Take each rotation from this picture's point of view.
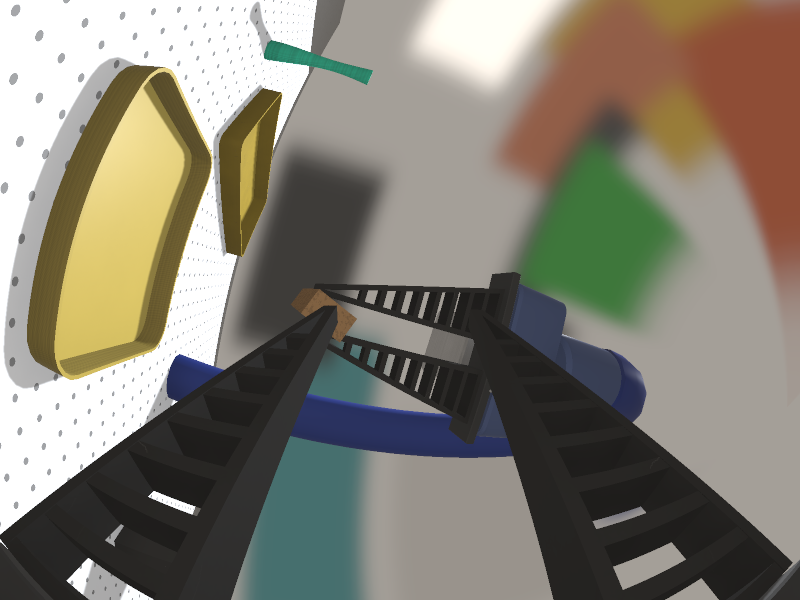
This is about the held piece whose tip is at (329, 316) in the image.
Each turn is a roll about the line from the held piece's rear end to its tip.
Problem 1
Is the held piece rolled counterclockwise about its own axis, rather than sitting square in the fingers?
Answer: no
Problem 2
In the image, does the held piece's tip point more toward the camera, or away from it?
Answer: toward
